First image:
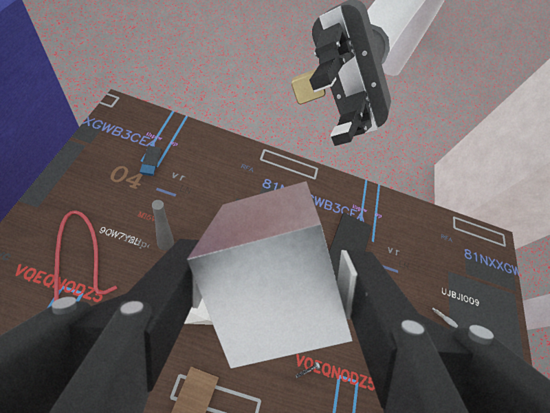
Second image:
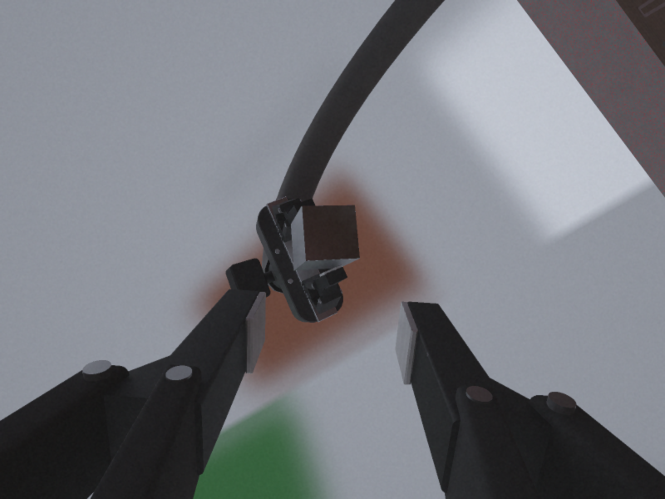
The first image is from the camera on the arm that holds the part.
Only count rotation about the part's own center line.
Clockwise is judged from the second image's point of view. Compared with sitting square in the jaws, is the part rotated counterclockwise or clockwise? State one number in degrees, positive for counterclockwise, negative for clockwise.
-20.0
